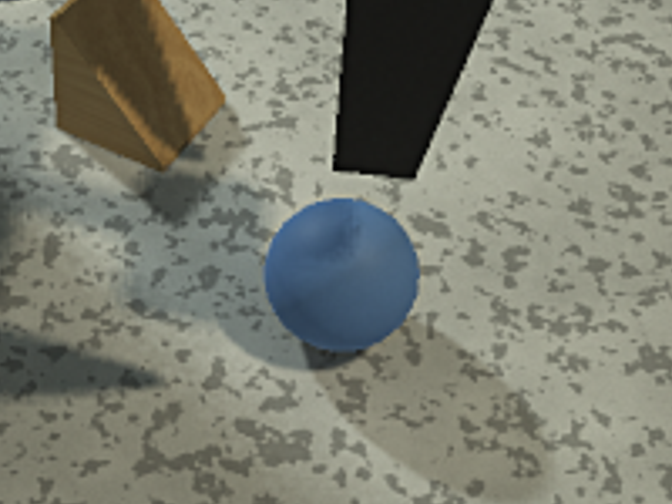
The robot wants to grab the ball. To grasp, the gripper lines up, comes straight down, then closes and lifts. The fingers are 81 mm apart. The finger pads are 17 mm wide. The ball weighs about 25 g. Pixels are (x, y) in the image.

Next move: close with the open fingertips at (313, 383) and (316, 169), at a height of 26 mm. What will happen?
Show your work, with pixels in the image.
Way in: clear.
The fingers overlap it by 18 mm from their tips.
Width at the pads: 41 mm
Once gripped, the pads press on it about 10° from head-on.
Weight: about 25 g
Center of mass: (341, 274), 8 mm horizontally from the middle of where it's gripped
The pads can hold that.
Answer: It's held firmly, and lifts cleanly.
